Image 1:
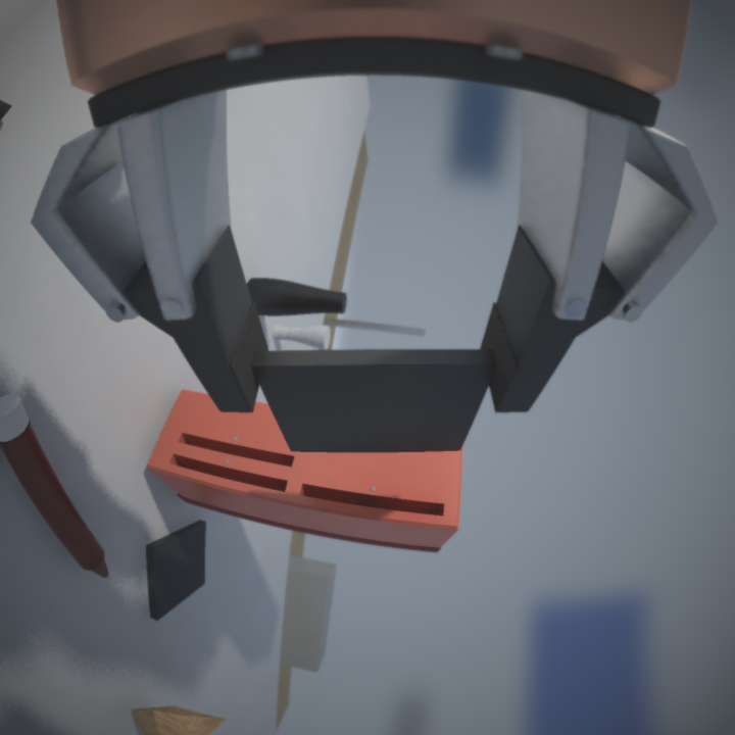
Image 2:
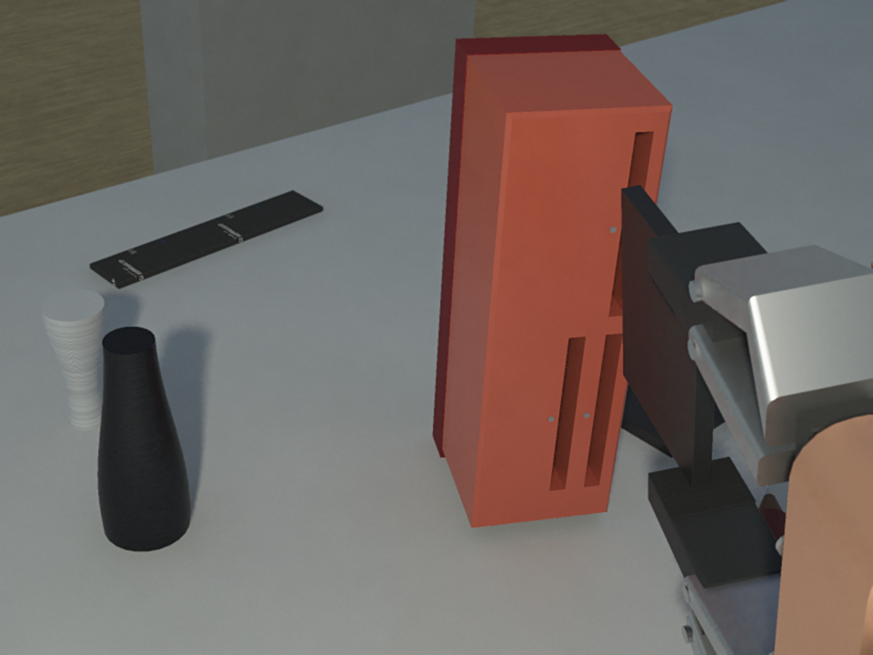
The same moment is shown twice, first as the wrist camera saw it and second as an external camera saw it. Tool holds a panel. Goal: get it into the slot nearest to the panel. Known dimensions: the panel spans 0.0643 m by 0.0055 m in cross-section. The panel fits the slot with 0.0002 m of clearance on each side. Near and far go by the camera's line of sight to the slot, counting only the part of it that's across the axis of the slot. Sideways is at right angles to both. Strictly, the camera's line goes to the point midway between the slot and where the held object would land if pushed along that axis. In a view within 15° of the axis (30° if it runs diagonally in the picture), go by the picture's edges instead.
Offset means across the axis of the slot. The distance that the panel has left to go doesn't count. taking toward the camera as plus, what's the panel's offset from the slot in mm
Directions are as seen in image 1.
-11.6 mm
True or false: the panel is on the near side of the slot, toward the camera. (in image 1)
False
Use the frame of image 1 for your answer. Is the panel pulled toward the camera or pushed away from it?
pushed
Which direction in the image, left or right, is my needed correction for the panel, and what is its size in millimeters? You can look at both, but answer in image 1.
Left, 1.4 mm
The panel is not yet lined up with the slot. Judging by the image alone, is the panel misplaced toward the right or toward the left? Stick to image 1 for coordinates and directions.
Toward the right
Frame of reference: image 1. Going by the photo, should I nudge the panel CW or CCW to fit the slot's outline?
Nudge it 8.7° CW.
